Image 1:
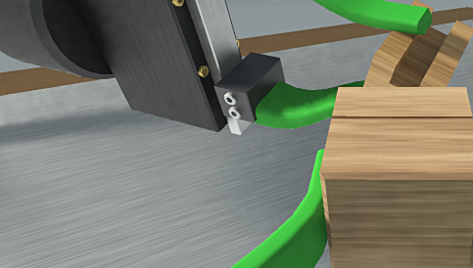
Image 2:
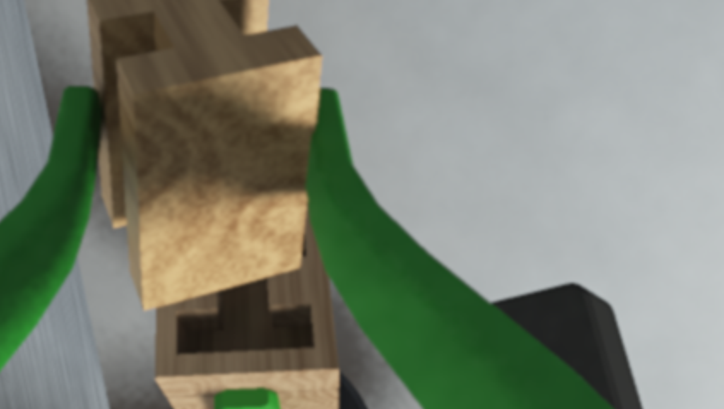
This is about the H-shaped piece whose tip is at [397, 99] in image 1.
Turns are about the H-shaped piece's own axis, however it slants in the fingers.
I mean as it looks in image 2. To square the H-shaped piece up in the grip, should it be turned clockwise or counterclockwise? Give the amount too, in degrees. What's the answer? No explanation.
clockwise, 20°
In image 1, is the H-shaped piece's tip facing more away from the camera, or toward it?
toward
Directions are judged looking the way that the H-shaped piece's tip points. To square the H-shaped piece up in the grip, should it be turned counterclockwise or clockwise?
clockwise
